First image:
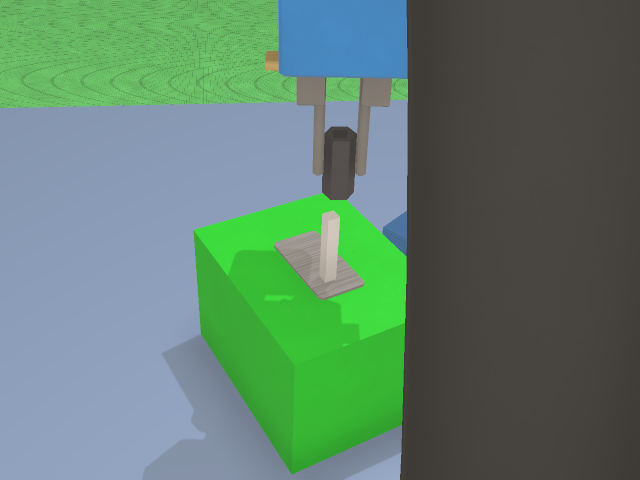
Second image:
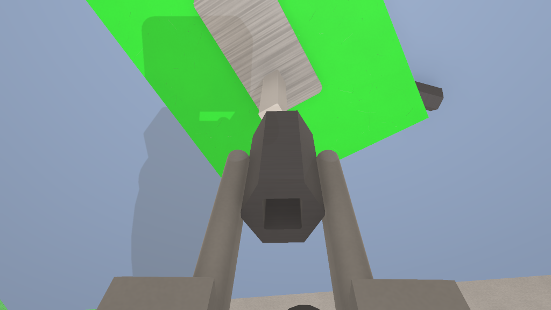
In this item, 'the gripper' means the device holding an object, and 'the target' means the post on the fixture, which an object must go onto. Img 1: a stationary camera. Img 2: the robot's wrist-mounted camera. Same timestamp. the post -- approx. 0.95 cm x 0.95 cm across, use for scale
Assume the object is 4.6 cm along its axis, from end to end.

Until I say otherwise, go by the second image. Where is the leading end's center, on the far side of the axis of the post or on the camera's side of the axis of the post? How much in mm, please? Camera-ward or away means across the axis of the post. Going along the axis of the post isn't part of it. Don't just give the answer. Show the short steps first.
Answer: The second image: leading end at (282, 134), post at (273, 117)
The first image: leading end at (337, 192), post at (331, 215)
Let g be the gap along the axis, d the offset away from the second image's camera, and s the offset to the right in the second image
s ≈ 3.7 mm
In the second image it looks 6.1 mm out along the axis: 0.37 g + 0.93 d - 0.03 s = 6.1
In the first image it looks 16.1 mm out along the axis: 0.82 g - 0.57 d + 0.03 s = 16.1
Solving: g = 18.9 mm, d = -0.8 mm
So: camera's side, 0.8 mm
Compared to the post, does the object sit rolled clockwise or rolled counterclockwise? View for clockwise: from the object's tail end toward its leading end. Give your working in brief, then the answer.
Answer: Across its leading end, its midline runs from (254, 135) to (310, 133)
Matched to the post, that would run from (258, 146) to (307, 122)
So it's rolled about 28° clockwise
So: clockwise
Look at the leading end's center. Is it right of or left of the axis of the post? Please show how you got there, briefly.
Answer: Leading end at (282, 134), post at (273, 117)
Gap along the axis ≈ 18.8 mm
Pushed straight on, it lands at (282, 115)
Its miss has a component of 8.8 px right
Scale that way ≈ 2.38 px/mm
Offset = 8.8 / 2.38 = 3.7 mm
So: right
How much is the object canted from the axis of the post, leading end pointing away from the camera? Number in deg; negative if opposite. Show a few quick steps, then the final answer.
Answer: Leading end at (282, 134)
30 mm back along its center line: (282, 179)
If it were straight, that would be at (283, 177)
The difference has a component of 1.8 px away from the camera
At about 2.9 px/mm, that's 1.8 / 2.9 = 0.6 mm
Its tail end leans asin(0.6 / 30) = 1° that way, so its leading end points towards the camera
So: -1
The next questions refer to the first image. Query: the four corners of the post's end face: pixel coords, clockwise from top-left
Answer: (321, 213), (333, 210), (340, 217), (328, 220)
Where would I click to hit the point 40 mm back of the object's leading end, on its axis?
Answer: (340, 141)
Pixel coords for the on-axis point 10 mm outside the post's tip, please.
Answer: (331, 203)
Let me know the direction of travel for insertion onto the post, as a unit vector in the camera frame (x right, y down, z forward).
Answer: [-0.04, 0.80, 0.59]
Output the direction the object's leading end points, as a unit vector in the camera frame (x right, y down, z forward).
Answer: [-0.02, 0.79, 0.61]
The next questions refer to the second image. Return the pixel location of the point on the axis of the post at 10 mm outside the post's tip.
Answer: (273, 127)
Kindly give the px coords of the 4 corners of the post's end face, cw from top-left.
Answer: (257, 113), (277, 102), (288, 121), (269, 131)
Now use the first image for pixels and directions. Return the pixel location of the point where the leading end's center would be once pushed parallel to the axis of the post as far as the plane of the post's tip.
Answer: (336, 215)
